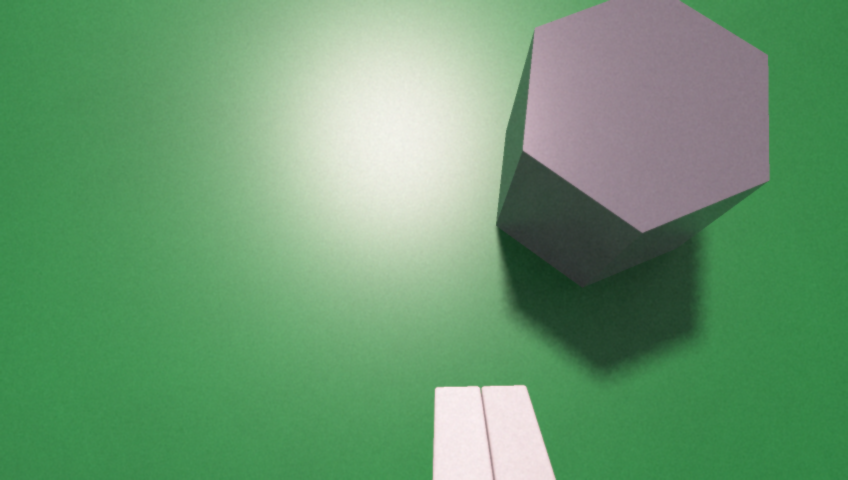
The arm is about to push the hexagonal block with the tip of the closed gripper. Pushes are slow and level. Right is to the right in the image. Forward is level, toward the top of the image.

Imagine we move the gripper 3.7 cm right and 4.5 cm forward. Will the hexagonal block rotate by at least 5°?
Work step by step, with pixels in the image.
The push goes from (479, 437) to (666, 189).
In the image, it goes mostly up.
The center of mass is at (614, 151). Projected to the push's height, it's at (630, 127).
The push's line passes right of the center of mass.
Pushing up, right of the center of mass, turns it counterclockwise.
Answer: Yes.

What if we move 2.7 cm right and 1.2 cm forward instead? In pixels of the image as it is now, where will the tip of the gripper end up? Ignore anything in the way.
(632, 367)

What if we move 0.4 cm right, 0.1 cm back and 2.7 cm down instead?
(489, 440)

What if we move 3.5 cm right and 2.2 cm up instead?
(745, 438)

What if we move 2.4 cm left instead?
(338, 437)

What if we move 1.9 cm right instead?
(589, 437)
